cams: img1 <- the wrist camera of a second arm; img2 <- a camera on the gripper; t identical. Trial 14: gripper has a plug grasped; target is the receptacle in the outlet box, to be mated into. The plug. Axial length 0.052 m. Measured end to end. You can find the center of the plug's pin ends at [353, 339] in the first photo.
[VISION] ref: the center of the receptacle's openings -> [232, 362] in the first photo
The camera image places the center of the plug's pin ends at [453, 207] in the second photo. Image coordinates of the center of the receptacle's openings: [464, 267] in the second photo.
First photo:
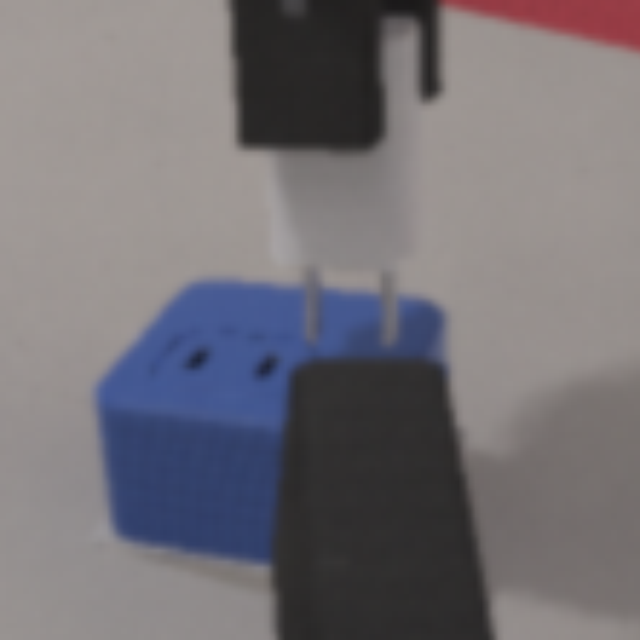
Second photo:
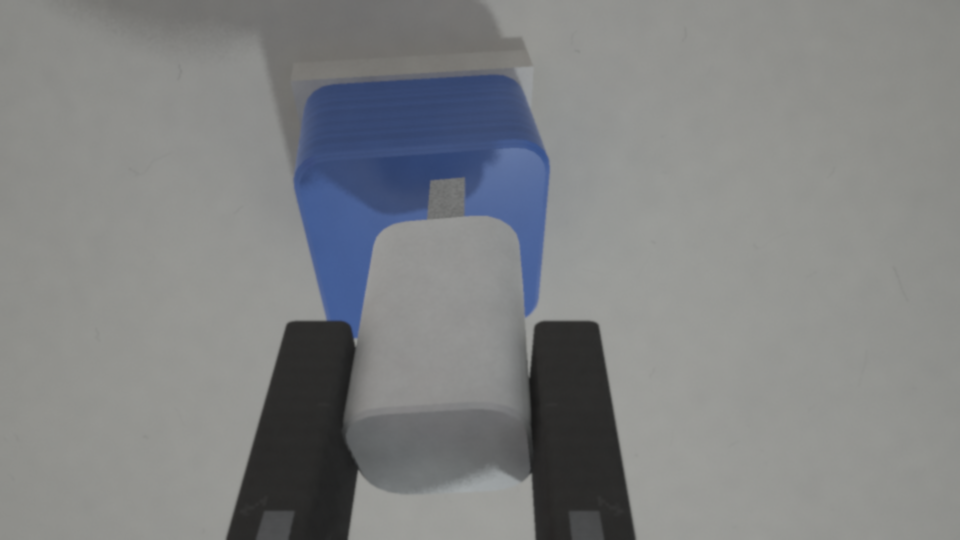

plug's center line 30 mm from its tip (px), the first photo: [345, 164]
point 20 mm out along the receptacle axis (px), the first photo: [222, 256]
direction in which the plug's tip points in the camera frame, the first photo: [0.08, 0.96, 0.27]
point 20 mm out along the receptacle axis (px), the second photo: [476, 336]
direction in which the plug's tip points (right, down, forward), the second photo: [0.00, -0.71, 0.71]
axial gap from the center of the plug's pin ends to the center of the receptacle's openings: 6 mm
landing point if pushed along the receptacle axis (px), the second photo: [450, 190]
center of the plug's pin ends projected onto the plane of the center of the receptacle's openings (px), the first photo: [354, 368]
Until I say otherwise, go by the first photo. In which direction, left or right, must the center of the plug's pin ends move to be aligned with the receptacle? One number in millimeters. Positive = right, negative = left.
-21
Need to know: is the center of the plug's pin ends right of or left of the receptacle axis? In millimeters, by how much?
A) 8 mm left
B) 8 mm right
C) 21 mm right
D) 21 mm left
C
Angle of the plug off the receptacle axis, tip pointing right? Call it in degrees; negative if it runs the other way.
-1
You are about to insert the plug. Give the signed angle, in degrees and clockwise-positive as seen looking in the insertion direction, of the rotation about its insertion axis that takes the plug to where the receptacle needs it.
+6°
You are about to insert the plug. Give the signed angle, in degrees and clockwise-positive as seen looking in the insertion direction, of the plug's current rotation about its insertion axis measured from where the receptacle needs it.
-6°
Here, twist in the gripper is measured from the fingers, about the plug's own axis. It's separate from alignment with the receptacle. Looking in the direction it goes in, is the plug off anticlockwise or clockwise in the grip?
anticlockwise
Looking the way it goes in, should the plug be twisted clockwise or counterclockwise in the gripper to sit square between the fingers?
It should be twisted clockwise in the gripper.
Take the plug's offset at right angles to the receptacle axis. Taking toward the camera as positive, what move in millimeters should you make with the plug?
-5 mm
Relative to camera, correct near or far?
Far
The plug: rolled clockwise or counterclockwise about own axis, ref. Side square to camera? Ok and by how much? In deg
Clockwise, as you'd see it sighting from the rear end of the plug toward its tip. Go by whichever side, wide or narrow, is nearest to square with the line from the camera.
Hard to tell from this view: probably between 30° clockwise and 1° counterclockwise. I'd look again from closer, or from another side.
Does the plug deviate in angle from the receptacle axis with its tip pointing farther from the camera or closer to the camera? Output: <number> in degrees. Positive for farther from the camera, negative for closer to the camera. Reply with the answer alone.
-7
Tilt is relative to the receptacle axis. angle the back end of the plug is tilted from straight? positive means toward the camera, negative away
-7°
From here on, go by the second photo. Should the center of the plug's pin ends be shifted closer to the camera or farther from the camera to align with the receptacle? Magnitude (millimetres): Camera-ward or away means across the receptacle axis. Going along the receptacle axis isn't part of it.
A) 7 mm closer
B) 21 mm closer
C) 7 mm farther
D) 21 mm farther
D
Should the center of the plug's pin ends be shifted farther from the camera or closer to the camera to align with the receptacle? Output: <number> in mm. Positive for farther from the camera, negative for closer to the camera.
+21
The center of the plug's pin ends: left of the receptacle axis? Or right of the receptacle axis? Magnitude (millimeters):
0 mm
